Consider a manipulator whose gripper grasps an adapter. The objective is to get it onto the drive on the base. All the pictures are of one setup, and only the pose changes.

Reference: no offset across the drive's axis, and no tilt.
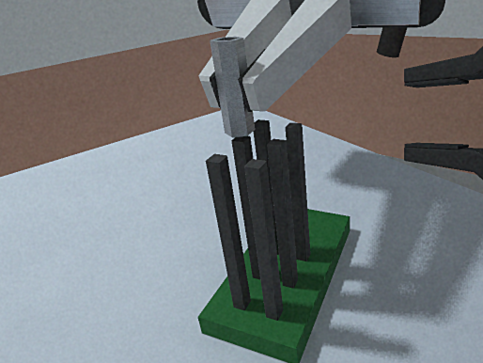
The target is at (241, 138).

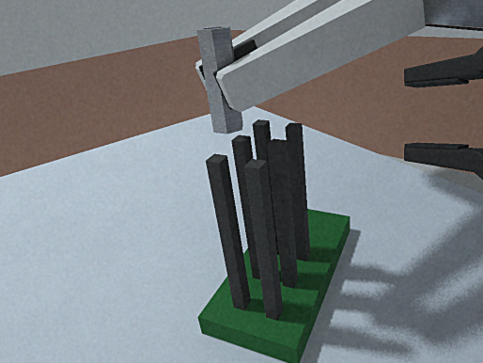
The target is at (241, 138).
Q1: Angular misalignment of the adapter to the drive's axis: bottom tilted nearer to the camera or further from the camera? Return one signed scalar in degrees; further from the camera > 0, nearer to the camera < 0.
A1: -2

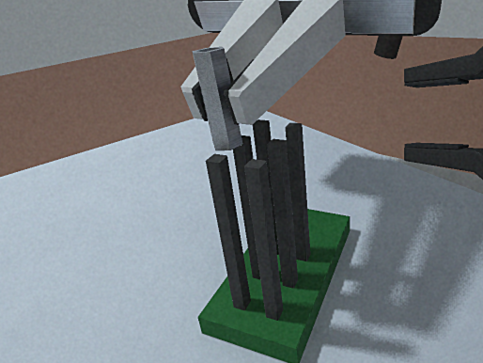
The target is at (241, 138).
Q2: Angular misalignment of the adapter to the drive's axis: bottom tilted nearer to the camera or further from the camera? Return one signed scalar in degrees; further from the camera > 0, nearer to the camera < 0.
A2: -2

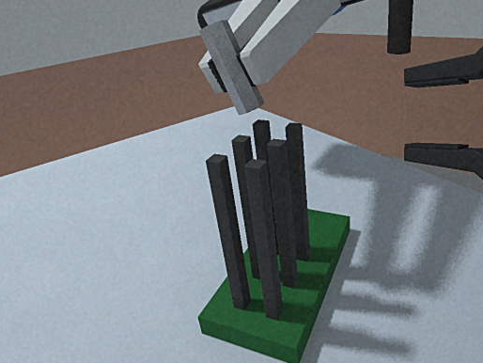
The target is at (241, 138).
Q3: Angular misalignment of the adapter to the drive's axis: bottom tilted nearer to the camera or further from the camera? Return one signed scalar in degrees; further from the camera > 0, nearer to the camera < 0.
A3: -13

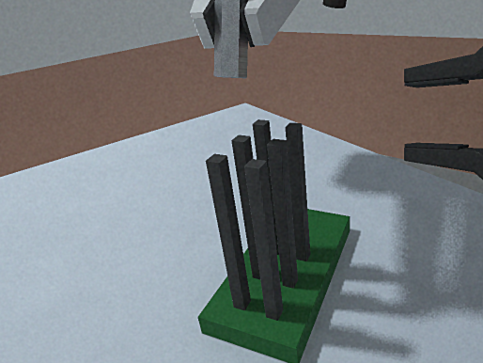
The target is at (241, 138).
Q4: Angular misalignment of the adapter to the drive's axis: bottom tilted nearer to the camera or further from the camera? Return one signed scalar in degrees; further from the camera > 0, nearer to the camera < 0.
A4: -13

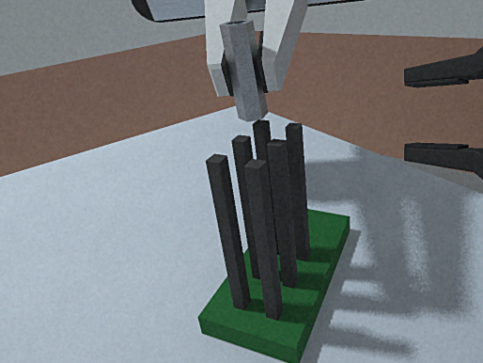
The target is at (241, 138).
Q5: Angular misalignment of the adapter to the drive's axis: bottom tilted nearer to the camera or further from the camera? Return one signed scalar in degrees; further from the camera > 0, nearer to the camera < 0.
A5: +3

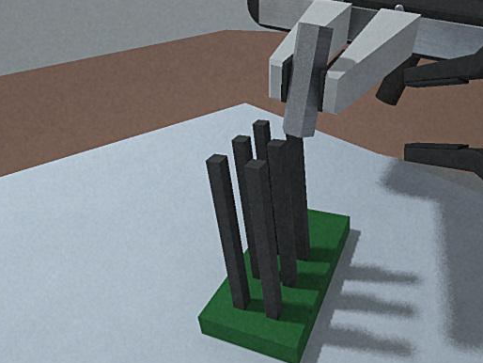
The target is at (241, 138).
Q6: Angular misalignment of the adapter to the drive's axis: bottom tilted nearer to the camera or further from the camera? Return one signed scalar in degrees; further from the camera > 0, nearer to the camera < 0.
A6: -4

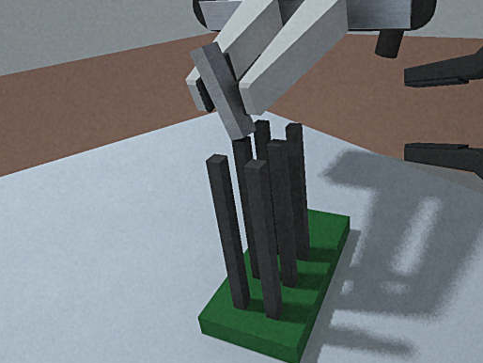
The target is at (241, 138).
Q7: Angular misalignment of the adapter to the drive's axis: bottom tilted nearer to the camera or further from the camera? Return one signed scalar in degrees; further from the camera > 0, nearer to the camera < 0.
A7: -11
